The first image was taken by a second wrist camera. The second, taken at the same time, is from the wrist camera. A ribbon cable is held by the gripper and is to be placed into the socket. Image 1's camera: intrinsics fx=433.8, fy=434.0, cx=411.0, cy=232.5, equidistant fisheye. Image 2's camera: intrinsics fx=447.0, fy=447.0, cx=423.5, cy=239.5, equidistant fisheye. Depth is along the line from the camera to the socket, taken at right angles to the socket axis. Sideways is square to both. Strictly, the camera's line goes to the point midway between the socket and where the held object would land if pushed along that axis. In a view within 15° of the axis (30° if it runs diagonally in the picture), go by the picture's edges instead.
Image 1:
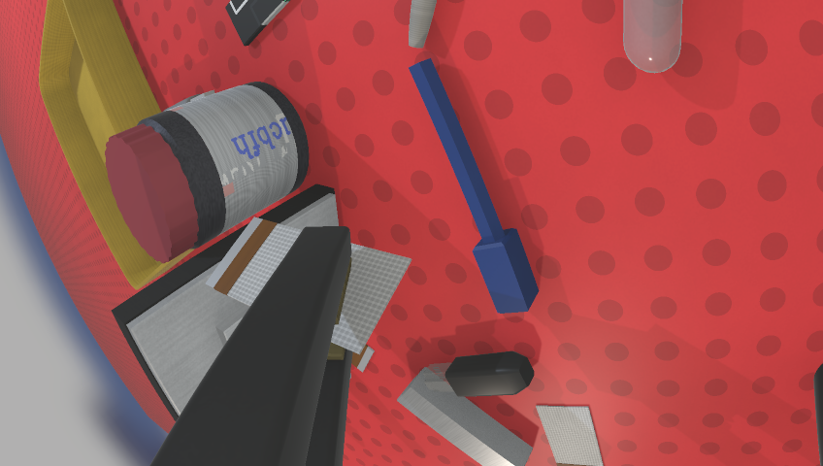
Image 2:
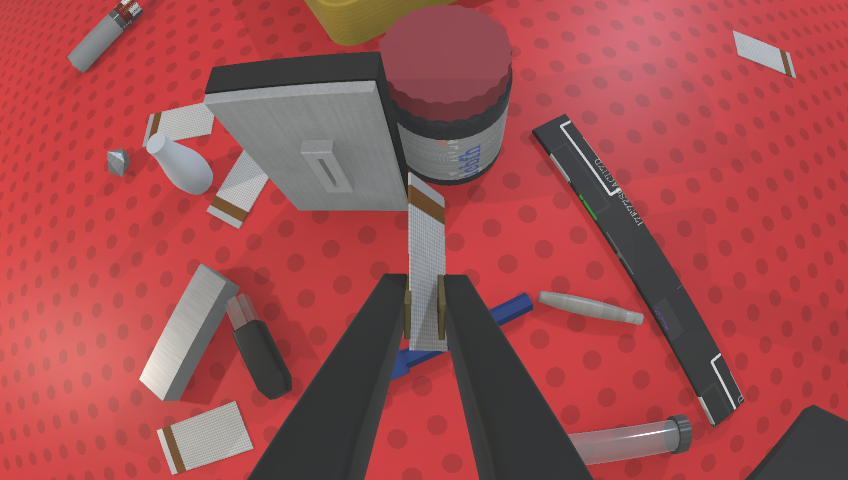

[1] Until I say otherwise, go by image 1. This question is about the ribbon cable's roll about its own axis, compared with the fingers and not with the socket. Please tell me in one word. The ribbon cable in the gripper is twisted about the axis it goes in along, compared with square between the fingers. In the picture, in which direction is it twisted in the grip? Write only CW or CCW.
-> CCW

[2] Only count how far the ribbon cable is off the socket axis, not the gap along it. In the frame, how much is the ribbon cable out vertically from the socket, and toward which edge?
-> 13.5 mm, toward the top edge

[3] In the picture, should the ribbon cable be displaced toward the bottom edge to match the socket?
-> Yes

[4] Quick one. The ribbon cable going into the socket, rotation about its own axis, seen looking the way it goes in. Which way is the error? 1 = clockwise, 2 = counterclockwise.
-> 2

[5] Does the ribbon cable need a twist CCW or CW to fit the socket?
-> It needs a 23° twist CW.

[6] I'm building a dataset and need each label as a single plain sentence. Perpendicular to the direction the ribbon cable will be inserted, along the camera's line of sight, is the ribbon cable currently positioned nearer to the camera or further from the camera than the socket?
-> It is positioned nearer to the camera.

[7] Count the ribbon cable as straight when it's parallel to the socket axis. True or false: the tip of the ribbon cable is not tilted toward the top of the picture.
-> True

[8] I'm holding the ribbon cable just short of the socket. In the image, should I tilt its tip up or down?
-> Up

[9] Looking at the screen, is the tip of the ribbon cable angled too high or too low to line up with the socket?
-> Too low
